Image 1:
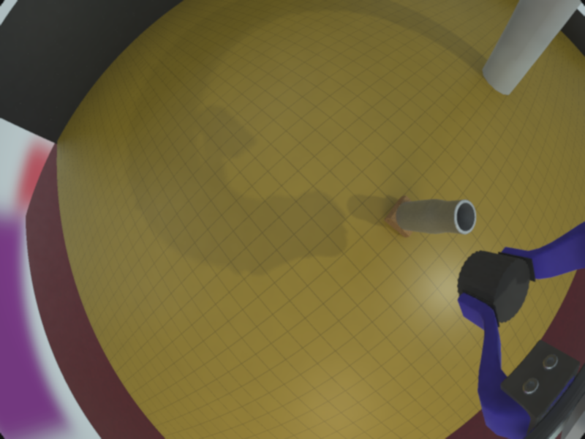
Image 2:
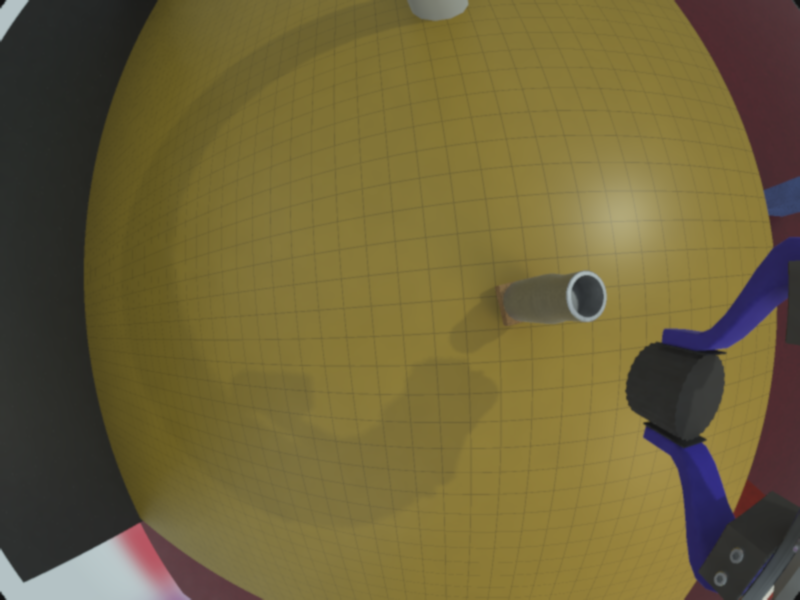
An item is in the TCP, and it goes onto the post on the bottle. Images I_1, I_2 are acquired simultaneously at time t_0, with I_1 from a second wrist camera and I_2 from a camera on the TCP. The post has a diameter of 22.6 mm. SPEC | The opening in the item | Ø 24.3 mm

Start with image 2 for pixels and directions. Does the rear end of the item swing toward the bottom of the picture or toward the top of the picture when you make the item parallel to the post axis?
Up
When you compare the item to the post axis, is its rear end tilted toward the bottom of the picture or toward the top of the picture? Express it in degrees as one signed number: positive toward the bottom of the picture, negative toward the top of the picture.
+3
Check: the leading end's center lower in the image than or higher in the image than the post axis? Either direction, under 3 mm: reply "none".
Lower
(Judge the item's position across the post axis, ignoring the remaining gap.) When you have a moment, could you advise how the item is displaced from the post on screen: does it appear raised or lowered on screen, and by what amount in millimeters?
Lowered, 30 mm
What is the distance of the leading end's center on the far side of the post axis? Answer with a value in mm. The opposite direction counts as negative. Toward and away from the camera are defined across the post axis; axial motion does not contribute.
+18
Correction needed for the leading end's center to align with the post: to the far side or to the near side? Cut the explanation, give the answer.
Near side
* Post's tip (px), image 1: (466, 216)
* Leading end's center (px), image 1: (476, 277)
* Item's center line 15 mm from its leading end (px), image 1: (495, 284)
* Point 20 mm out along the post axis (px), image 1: (487, 217)
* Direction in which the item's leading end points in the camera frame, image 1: [0.04, -0.03, 1.00]
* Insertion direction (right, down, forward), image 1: [-0.02, -0.02, 1.00]
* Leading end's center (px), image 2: (652, 379)
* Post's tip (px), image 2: (587, 296)
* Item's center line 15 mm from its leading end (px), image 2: (677, 388)
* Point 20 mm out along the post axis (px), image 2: (615, 294)
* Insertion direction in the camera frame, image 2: [0.01, 0.03, 1.00]
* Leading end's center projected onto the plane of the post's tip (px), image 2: (610, 367)
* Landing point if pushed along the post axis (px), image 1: (445, 267)
